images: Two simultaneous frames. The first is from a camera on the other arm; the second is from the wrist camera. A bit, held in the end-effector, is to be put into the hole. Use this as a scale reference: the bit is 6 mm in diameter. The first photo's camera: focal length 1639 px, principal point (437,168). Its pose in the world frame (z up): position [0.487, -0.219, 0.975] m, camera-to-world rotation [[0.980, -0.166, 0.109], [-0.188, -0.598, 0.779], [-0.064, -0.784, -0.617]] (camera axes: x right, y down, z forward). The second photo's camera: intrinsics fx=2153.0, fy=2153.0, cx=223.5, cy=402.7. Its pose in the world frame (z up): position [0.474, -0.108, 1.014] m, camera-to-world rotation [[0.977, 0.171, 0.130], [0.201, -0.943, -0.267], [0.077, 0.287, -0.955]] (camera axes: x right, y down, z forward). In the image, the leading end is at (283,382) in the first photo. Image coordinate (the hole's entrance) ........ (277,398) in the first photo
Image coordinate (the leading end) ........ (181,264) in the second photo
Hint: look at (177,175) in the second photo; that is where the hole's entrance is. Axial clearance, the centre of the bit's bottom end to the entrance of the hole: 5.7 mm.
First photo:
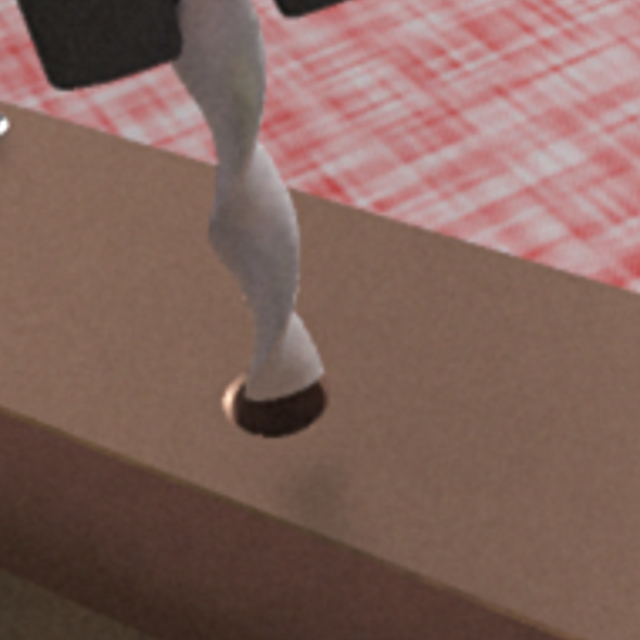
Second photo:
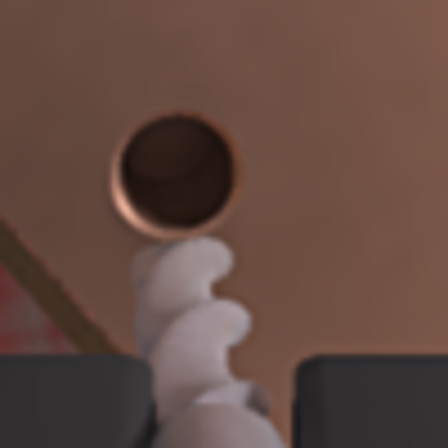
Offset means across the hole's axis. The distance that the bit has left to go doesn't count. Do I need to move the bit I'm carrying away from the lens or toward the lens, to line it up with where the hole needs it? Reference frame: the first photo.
I need to move it away from the lens.
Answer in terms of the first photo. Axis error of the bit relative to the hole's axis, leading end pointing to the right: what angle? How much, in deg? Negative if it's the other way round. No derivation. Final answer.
1
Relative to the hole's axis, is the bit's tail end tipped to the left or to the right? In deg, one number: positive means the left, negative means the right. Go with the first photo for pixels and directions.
1
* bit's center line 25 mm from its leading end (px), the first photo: (225,98)
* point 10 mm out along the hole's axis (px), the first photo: (259,300)
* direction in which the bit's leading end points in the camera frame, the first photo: [0.09, 0.78, 0.62]
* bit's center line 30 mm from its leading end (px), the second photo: (206,408)
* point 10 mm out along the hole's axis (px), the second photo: (187,208)
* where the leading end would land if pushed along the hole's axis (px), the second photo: (175,243)
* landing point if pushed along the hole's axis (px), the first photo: (293,436)
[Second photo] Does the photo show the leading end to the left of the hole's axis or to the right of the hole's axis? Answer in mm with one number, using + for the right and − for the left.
0
